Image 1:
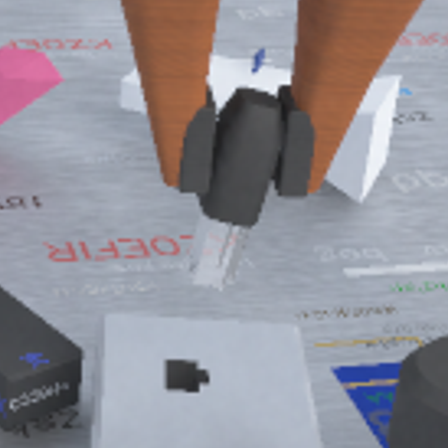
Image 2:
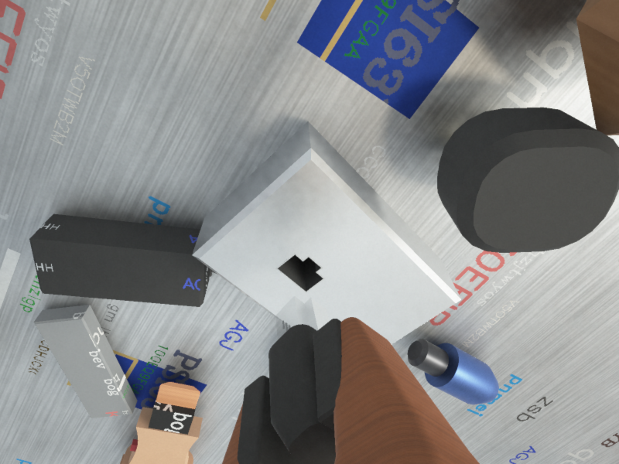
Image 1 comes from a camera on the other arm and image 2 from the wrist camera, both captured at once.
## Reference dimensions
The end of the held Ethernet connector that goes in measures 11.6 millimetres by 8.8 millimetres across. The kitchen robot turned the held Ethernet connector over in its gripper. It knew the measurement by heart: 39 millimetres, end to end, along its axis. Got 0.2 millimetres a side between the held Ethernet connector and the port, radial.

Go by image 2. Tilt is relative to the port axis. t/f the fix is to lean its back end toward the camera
false
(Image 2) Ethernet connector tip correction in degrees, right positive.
4
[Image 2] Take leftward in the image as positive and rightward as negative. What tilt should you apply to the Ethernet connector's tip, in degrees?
-4°
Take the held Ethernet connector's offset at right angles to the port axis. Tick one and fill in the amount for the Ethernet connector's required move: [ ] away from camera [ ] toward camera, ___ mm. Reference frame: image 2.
Away from camera, 4.0 mm
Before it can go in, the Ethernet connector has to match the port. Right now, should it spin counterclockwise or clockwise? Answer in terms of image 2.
clockwise
